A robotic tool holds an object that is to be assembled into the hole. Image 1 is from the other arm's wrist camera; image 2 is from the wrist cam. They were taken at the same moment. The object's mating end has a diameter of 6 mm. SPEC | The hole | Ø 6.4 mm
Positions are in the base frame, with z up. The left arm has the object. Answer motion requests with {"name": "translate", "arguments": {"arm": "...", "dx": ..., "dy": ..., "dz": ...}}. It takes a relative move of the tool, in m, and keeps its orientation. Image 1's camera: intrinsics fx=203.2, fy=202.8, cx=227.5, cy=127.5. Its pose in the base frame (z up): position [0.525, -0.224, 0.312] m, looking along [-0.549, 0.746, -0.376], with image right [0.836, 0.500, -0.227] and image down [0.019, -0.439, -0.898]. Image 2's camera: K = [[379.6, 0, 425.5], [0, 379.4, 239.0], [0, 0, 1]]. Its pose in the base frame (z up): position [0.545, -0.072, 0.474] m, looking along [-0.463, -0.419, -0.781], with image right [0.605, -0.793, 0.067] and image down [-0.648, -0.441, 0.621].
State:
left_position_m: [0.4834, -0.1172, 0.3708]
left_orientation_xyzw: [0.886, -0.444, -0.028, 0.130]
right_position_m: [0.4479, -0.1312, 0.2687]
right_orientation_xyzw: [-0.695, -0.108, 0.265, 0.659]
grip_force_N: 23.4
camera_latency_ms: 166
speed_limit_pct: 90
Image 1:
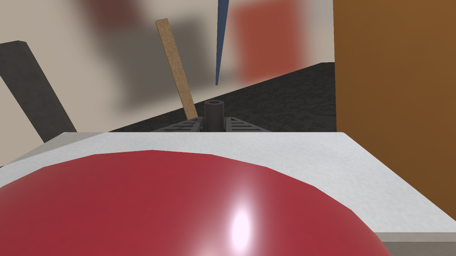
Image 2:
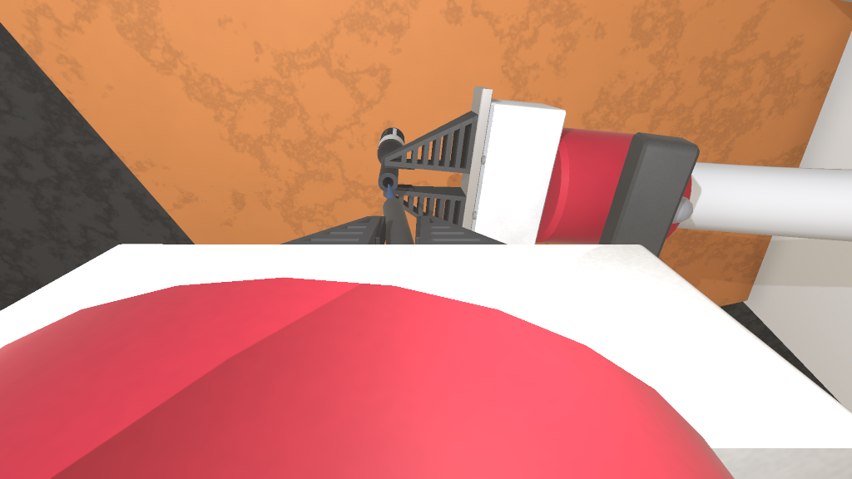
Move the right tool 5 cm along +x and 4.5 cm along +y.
{"name": "translate", "arguments": {"arm": "right", "dx": 0.0500, "dy": 0.0450, "dz": 0.0000}}
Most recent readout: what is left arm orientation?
[0.886, -0.444, -0.028, 0.130]
